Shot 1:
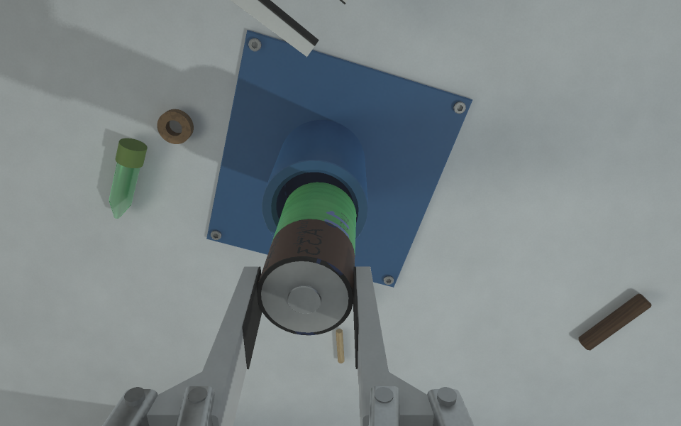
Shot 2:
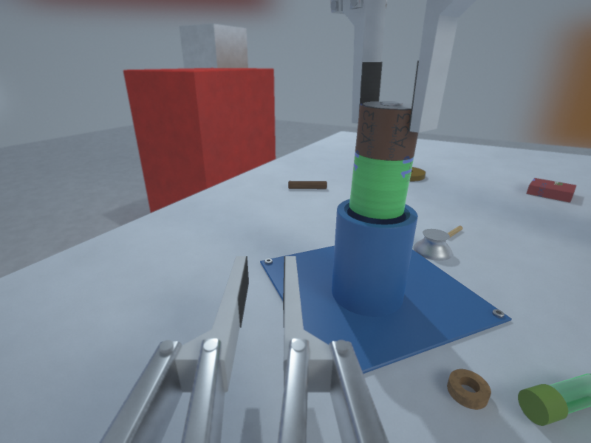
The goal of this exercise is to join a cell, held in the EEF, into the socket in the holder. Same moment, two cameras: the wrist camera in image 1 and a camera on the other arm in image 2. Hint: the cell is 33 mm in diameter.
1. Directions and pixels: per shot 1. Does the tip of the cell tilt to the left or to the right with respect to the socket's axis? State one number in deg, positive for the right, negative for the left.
1

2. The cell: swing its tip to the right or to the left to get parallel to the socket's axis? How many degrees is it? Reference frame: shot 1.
1 deg left

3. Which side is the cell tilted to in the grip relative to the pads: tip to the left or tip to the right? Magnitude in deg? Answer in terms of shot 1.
3 deg right

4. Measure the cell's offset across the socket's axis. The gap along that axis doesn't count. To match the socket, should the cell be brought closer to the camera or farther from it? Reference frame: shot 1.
Closer

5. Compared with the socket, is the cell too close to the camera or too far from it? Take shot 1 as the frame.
Too far
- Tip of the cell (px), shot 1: (319, 215)
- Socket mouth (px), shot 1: (314, 210)
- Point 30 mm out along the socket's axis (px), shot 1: (309, 244)
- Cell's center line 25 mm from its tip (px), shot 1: (314, 243)
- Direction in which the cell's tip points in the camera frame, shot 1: [0.05, -0.45, 0.89]
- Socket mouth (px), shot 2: (376, 210)
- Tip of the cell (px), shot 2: (376, 207)
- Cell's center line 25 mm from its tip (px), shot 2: (381, 168)
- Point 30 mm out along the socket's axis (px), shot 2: (382, 162)
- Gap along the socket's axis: 0.5 mm
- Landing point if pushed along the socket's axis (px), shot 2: (376, 208)
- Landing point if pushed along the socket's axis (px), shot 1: (319, 215)

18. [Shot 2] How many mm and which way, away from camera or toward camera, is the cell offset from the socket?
3.2 mm away from the camera.

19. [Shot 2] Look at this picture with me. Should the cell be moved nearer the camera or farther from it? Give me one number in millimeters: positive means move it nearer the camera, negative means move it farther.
+3.2 mm

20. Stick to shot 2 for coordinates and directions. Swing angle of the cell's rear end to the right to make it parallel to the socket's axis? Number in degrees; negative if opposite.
-1

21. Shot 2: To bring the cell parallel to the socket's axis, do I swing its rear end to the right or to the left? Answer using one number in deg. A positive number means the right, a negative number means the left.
-1
